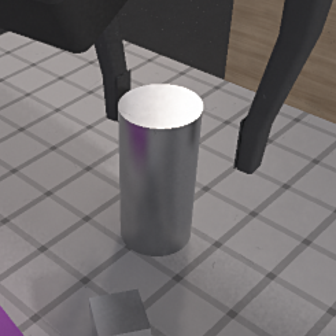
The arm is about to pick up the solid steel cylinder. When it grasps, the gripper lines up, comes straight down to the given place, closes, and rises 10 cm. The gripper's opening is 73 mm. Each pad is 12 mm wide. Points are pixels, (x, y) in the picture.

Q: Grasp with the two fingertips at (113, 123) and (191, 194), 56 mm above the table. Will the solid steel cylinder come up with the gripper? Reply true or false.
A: true
